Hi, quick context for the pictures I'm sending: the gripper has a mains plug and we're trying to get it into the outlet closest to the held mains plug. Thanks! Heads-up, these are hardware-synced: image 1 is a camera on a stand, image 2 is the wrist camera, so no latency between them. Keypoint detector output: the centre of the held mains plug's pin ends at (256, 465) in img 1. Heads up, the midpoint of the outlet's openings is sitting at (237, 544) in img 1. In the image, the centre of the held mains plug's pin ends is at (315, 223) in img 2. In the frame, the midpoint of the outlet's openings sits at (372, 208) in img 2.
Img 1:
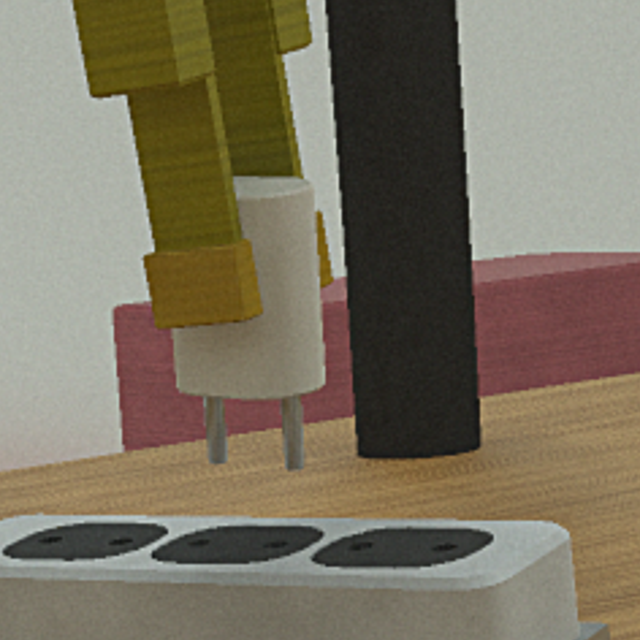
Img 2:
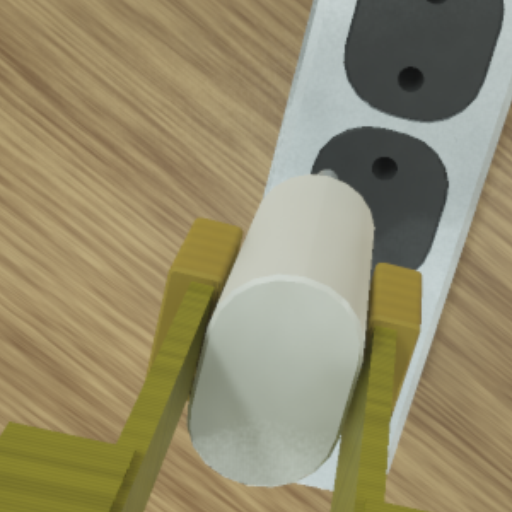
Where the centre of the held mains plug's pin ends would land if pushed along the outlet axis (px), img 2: (322, 194)
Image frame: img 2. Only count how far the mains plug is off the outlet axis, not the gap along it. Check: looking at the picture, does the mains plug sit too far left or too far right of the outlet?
Too far left
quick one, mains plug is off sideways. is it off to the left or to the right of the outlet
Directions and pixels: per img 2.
to the left
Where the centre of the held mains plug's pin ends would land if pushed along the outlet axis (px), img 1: (265, 529)
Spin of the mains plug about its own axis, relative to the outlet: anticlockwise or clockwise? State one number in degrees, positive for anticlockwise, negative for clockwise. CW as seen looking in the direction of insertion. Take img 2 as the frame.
0.0
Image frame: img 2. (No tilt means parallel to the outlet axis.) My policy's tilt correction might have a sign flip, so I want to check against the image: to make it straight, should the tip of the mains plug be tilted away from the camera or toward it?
The tip should be tilted toward the camera.
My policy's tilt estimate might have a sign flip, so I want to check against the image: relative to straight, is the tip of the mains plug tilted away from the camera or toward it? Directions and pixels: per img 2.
The tip is tilted away from the camera.
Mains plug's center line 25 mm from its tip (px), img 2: (301, 278)
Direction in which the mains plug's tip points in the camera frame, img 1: [0.09, 0.92, 0.37]
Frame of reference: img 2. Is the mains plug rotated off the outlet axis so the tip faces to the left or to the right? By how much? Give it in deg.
0.4° left
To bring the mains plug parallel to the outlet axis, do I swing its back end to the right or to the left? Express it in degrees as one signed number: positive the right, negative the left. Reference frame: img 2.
-0.4
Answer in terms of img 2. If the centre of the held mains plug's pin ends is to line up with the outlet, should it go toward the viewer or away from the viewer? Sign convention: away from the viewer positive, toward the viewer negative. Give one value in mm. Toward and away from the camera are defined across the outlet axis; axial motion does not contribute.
1.2
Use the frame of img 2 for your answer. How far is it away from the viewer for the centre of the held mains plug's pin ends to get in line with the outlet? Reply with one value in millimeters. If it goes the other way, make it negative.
1.2
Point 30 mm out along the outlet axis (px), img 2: (364, 277)
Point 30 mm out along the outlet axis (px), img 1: (218, 404)
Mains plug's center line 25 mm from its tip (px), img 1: (248, 349)
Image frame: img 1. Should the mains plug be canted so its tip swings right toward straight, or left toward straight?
Right
